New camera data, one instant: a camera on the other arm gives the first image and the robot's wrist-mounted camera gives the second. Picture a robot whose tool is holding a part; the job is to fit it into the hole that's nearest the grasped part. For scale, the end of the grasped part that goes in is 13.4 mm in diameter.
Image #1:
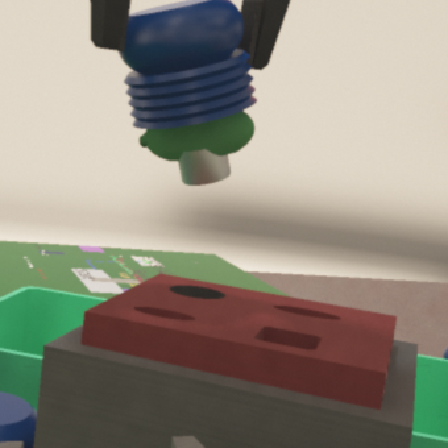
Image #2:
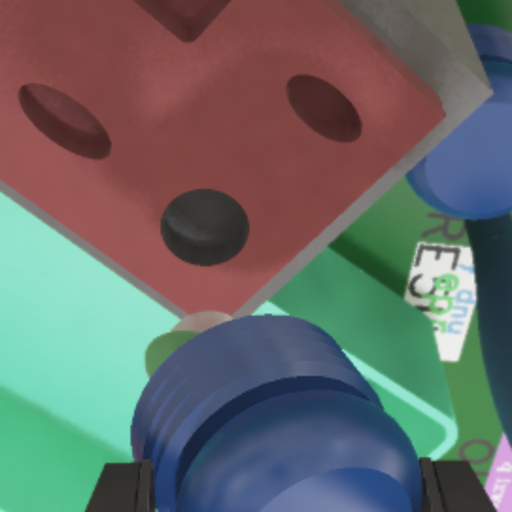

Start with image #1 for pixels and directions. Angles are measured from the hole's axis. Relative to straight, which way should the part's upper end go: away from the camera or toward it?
Its upper end should go away from the camera.

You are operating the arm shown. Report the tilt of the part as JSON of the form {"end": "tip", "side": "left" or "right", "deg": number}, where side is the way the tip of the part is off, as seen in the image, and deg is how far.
{"end": "tip", "side": "right", "deg": 17}

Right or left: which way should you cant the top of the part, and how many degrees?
Right, 17 degrees

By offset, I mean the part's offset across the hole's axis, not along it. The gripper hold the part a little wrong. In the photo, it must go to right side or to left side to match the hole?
Right side

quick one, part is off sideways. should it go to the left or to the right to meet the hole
to the right

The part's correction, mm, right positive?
1.2 mm

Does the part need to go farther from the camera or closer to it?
Closer to the camera, by 2.2 mm.

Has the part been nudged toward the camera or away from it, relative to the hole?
Away from it

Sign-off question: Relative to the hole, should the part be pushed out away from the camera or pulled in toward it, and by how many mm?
In toward the camera, 2.2 mm
